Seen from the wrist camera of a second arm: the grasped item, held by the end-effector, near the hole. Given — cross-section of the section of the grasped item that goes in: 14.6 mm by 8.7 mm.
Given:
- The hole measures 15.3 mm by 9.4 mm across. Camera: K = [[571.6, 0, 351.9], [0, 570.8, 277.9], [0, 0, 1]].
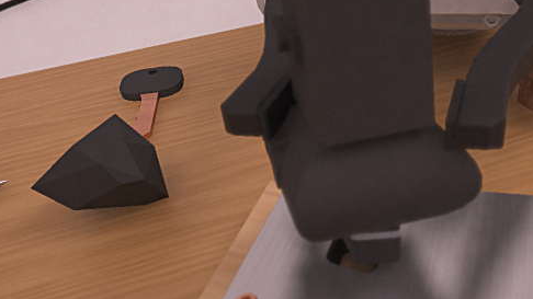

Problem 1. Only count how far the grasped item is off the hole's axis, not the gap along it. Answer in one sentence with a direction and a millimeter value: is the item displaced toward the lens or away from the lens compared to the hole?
It is displaced 2.2 mm toward the lens.
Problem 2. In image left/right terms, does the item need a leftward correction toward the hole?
Yes
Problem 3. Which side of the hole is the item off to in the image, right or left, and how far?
Right, 2.4 mm
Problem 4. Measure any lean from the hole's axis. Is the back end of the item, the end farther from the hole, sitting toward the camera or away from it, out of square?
Away from it
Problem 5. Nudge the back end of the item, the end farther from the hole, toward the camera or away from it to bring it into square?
Toward the camera
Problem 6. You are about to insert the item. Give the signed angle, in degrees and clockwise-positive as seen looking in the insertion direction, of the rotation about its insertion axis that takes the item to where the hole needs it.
+29.3°
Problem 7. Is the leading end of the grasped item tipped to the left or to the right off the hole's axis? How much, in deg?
right, 1.1°
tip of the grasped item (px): (369, 246)
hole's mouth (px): (357, 243)
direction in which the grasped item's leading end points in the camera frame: [0.09, 0.80, 0.60]
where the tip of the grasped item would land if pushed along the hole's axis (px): (370, 249)
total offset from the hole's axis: 3.2 mm
